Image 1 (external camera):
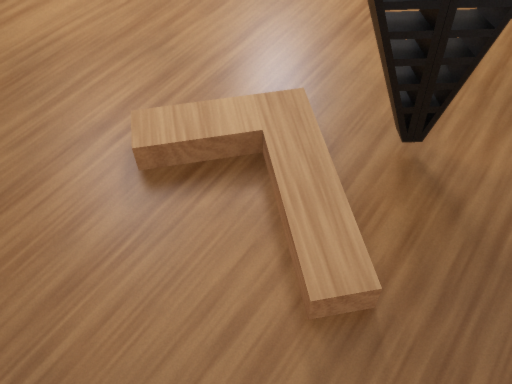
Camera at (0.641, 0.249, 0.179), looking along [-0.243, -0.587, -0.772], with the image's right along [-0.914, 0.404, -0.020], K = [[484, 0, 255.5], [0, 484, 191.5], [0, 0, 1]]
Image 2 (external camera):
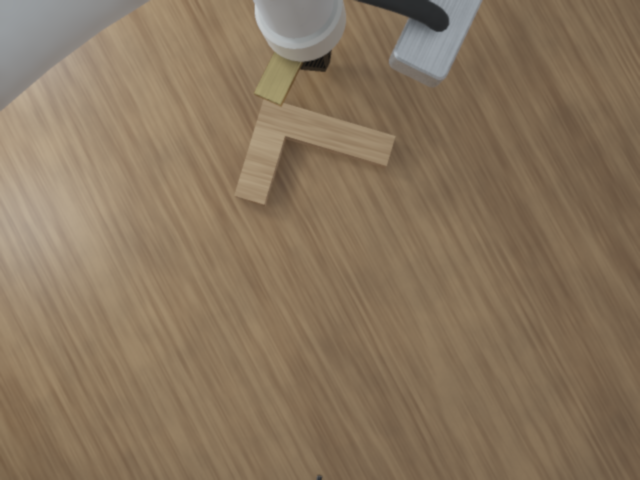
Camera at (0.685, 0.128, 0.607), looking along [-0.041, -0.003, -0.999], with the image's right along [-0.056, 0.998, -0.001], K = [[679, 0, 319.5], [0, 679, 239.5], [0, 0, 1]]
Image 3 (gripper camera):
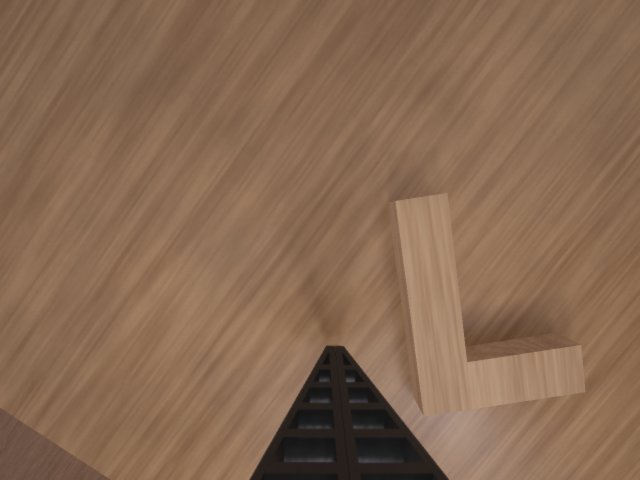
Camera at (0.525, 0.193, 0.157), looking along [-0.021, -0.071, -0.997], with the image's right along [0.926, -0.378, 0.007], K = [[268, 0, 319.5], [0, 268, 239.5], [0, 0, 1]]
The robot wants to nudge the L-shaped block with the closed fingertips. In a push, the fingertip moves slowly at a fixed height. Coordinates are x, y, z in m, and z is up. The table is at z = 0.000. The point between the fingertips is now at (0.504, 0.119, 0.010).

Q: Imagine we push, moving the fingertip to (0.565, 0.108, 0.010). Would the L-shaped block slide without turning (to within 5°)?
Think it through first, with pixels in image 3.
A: The push goes from (334, 355) to (441, 333).
In image 3, it goes mostly right.
The center of mass is at (459, 326).
The push's line passes through the center of mass.
Pushing right, through the center of mass, slides it with almost no turn.
Answer: Yes

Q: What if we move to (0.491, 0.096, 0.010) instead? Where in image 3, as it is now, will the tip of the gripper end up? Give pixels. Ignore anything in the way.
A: (328, 399)
